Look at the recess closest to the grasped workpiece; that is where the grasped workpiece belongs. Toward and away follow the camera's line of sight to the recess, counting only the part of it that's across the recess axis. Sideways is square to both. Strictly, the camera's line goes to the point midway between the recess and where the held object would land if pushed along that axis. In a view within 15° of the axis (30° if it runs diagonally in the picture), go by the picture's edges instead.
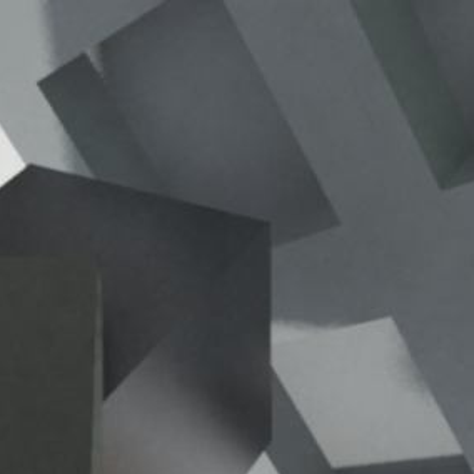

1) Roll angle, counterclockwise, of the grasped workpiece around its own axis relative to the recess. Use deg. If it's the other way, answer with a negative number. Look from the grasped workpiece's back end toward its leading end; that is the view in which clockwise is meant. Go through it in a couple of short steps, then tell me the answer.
Across its leading end, its midline runs from (57, 273) to (269, 337)
Matched to the recess, that would run from (80, 327) to (250, 274)
So it's rolled about 32° clockwise
Final answer: -32

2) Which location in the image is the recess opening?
(181, 150)

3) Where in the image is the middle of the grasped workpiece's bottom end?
(157, 303)

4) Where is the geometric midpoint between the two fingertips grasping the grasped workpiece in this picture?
(44, 429)

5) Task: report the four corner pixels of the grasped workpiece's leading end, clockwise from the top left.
(37, 166), (268, 223), (269, 433), (73, 364)

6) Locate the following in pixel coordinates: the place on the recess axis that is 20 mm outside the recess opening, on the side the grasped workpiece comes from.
(103, 219)

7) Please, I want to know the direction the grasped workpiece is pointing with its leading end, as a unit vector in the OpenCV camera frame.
[0.54, -0.63, 0.56]

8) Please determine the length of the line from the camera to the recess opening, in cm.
15.2 cm

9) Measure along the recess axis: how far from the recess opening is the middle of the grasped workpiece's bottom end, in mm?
20.3 mm

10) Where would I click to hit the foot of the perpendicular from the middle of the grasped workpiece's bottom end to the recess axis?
(102, 220)

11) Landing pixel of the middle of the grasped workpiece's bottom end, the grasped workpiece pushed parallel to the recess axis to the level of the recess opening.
(229, 229)
